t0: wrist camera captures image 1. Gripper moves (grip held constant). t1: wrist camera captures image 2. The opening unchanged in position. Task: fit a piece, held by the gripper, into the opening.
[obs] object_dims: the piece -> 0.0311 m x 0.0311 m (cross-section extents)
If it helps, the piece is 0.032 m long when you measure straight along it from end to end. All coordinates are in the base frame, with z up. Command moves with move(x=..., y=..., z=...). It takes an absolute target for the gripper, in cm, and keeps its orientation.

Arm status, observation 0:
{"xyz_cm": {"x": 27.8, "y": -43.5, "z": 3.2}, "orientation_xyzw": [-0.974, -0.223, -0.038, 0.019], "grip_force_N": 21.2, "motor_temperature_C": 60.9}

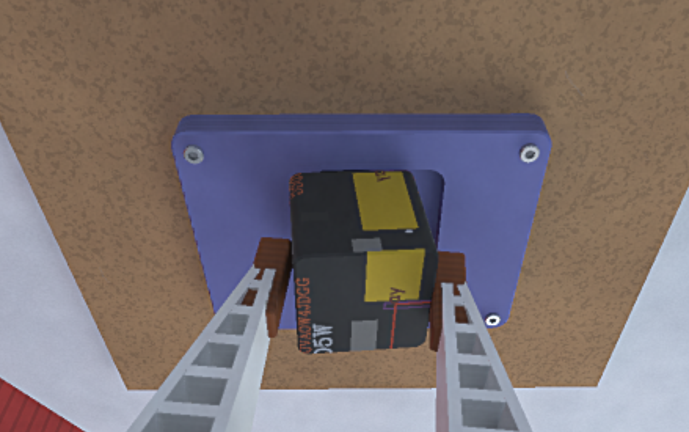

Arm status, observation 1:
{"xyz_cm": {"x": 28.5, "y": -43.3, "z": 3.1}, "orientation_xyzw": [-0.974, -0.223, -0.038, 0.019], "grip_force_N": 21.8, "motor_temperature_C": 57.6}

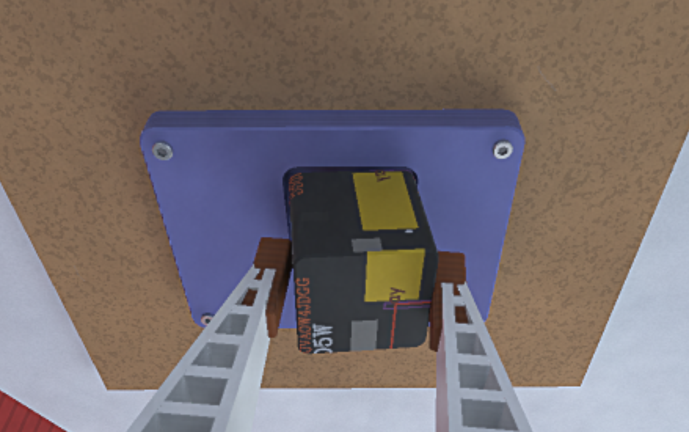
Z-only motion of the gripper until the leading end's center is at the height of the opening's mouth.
move(x=28.5, y=-43.3, z=2.9)
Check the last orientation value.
[-0.974, -0.223, -0.038, 0.019]
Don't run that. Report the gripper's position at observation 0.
{"x": 27.8, "y": -43.5, "z": 3.2}
